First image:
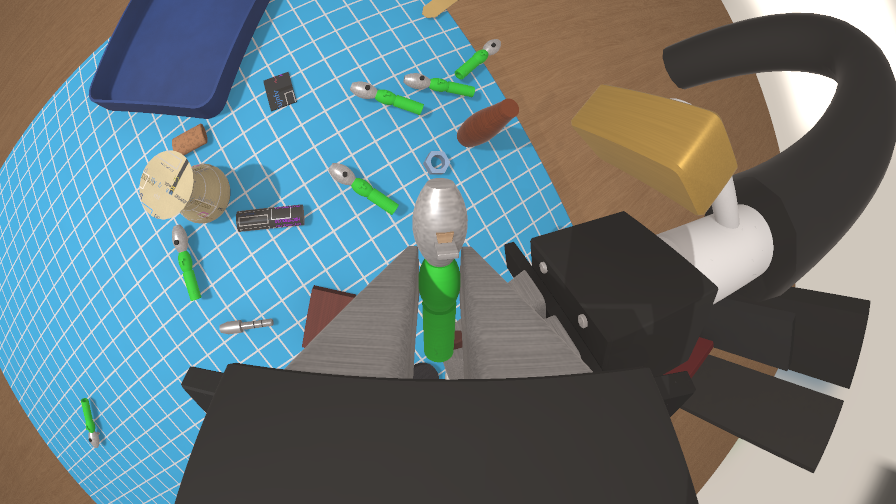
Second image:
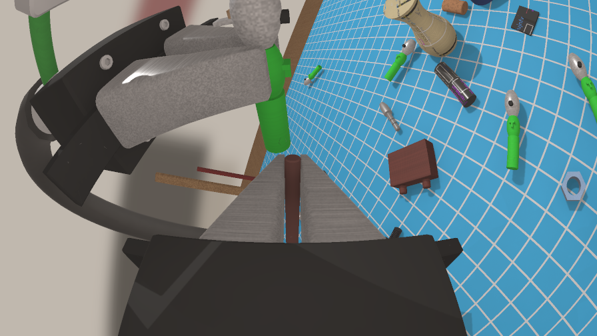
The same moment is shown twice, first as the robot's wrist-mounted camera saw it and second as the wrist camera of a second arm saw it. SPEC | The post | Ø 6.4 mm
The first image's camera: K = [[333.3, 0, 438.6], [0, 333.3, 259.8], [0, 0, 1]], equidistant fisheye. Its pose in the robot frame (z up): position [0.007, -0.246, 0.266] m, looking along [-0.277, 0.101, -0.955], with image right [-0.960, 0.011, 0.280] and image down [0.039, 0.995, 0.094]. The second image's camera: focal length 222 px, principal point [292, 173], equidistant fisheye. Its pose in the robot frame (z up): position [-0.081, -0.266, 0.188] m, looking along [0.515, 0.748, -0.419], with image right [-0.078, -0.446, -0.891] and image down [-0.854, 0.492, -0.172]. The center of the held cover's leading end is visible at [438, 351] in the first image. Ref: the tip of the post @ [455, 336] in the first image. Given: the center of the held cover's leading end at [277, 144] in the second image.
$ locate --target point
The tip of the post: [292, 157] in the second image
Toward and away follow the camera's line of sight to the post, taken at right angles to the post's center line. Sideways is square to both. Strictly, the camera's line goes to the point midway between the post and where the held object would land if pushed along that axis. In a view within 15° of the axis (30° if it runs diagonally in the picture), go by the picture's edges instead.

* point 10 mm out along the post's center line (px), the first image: [446, 318]
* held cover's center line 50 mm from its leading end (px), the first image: [439, 232]
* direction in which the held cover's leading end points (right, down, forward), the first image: [-0.01, 0.80, 0.60]
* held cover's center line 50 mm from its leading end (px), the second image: [257, 19]
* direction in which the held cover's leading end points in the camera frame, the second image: [0.08, 0.62, 0.78]
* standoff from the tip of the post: 2.3 mm
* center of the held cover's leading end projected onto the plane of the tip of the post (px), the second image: [277, 149]
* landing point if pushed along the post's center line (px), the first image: [440, 354]
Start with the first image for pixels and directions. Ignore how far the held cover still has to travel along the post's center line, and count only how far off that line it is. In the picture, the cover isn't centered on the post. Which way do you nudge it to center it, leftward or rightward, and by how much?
Rightward, 8.1 mm
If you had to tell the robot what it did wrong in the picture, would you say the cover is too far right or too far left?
I'd say it's too far left.
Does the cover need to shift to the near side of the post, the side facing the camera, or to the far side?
far
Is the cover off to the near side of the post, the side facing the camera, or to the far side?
near
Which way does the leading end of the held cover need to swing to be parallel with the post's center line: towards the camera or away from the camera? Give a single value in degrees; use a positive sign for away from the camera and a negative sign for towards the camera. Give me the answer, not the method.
-8
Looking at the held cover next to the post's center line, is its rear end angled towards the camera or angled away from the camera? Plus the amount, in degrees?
towards, 8°
